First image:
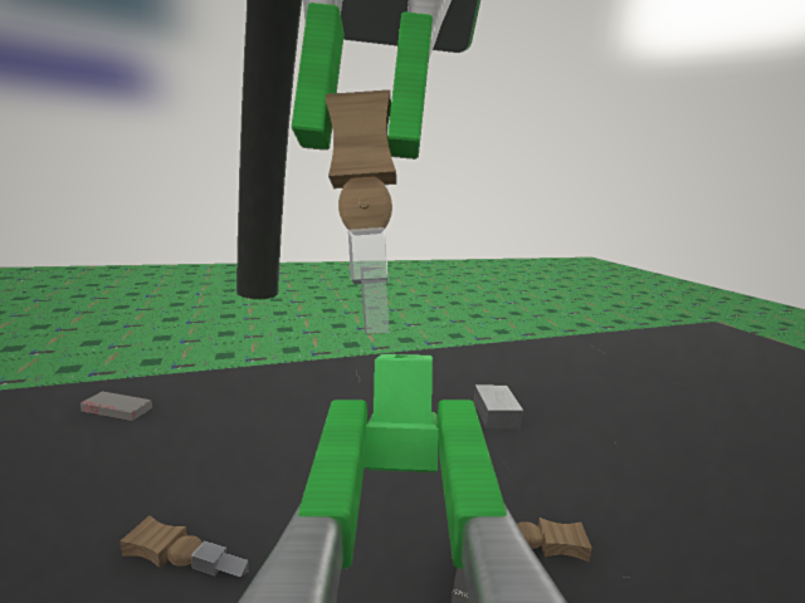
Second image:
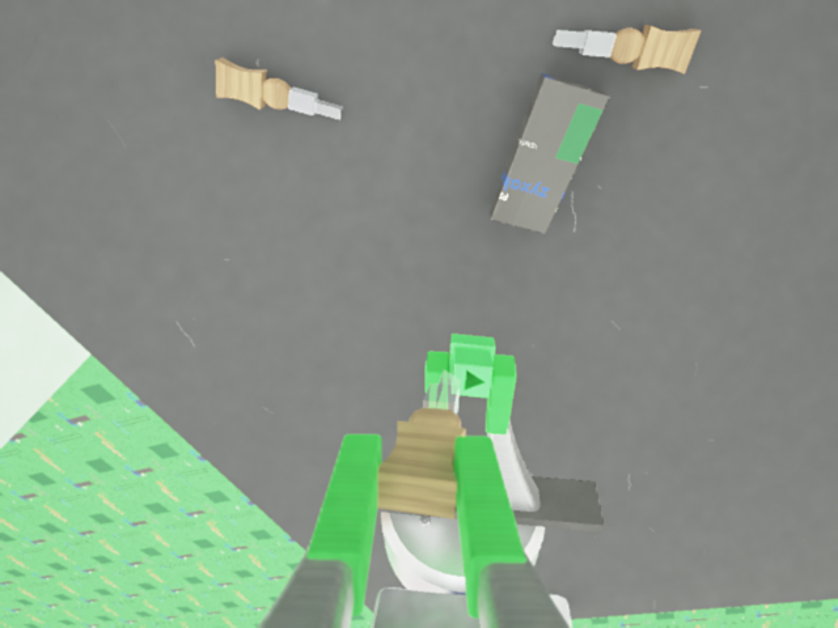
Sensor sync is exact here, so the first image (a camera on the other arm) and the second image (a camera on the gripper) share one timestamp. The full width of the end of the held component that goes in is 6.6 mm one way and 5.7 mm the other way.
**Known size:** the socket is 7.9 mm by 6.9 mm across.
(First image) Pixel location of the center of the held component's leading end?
(373, 333)
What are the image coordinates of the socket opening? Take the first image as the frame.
(404, 356)
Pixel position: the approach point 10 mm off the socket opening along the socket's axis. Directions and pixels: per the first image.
(405, 313)
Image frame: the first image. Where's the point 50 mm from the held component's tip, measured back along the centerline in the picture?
(360, 136)
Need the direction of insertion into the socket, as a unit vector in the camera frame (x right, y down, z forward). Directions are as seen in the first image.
[-0.02, 1.00, -0.04]
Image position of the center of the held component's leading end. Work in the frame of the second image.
(449, 379)
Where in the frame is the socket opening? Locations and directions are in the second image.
(471, 381)
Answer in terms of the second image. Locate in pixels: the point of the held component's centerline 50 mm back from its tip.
(421, 467)
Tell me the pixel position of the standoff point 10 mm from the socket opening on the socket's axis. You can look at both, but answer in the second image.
(472, 395)
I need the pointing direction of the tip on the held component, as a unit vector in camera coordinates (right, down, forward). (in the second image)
[0.18, -0.24, 0.95]
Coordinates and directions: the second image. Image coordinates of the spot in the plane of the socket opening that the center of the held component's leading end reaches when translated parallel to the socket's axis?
(449, 372)
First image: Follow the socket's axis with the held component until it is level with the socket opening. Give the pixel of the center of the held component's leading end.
(373, 354)
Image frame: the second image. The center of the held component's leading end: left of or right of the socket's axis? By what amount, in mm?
Left, 7.4 mm
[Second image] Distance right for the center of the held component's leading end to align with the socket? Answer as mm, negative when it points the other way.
7.4
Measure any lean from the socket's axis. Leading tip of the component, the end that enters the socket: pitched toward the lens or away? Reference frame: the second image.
Away
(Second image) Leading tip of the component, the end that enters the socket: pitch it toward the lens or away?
Toward the lens
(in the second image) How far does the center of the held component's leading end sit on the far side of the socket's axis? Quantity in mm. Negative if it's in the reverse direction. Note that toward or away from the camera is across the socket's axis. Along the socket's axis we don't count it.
-3.2
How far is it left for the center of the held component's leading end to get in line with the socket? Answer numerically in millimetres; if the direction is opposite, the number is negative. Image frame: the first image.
-7.5
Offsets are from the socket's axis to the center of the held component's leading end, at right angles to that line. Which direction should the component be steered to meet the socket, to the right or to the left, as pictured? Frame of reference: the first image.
It should be steered to the right.
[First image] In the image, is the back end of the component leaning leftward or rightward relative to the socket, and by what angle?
Leftward, 5.3°
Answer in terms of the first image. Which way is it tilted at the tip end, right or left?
right
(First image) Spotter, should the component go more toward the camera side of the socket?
Yes
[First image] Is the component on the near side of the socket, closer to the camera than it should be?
No
